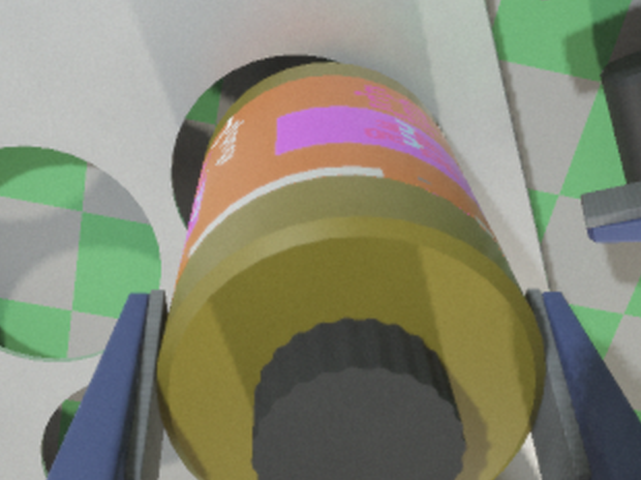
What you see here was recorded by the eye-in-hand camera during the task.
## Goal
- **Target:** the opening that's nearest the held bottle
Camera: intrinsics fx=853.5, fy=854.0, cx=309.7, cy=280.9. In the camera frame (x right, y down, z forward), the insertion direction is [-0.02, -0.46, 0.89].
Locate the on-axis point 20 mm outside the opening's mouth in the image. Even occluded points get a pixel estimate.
[296, 213]
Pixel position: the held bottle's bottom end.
[326, 183]
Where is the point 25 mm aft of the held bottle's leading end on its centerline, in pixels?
[332, 229]
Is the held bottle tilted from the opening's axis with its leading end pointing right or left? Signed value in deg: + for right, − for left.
-1
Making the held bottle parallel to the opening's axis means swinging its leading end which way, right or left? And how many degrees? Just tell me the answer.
1 deg right
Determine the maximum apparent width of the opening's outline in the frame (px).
249
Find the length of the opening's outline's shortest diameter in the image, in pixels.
234
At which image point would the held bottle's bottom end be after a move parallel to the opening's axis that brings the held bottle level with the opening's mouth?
[326, 180]
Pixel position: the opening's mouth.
[296, 180]
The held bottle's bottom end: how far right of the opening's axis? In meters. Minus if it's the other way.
0.0071
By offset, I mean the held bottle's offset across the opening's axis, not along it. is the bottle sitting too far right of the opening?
yes
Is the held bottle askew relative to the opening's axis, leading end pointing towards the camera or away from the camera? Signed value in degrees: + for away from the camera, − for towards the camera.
-1
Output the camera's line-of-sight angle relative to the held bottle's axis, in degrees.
22
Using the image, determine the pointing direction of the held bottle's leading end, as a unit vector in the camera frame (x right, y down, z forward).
[-0.03, -0.48, 0.88]
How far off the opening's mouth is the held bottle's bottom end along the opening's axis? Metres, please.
0.0025 m
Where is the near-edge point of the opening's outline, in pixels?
[288, 54]
